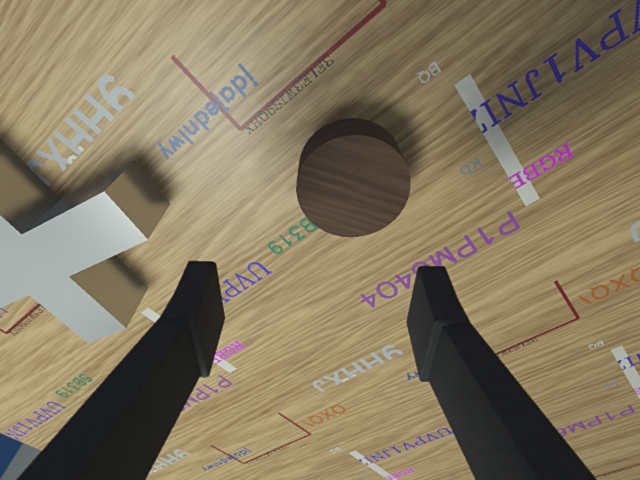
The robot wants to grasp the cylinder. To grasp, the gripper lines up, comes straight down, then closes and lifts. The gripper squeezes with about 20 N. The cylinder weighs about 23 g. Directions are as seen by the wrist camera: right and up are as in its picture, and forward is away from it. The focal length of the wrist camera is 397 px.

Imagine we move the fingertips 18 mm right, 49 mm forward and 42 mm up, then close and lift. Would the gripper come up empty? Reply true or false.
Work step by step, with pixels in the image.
Open fingertips: (287, 184) and (425, 187)
Their height above the table: 13 mm
Way in: clear.
The fingers overlap it by 8 mm from their tips.
Width at the pads: 48 mm
Once gripped, the pads press on it head-on.
Weight: about 23 g
Center of mass: (351, 179), 2 mm horizontally from the middle of where it's gripped
The pads can hold that.
Answer: false

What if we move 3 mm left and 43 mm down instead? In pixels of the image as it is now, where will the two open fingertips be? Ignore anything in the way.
(213, 423) and (403, 426)

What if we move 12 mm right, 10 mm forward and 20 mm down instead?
(263, 345) and (439, 349)

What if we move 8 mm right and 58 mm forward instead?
(268, 275) and (400, 278)
